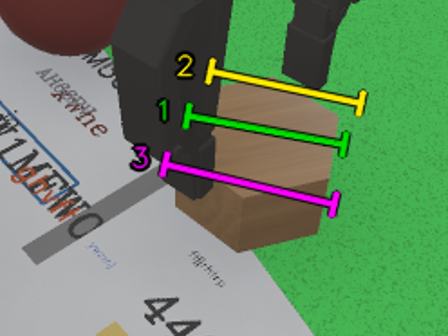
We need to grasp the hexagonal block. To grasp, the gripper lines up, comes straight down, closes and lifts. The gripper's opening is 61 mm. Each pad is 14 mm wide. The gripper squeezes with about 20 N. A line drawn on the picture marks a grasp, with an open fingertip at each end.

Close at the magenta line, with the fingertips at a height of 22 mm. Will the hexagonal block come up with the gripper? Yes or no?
Yes
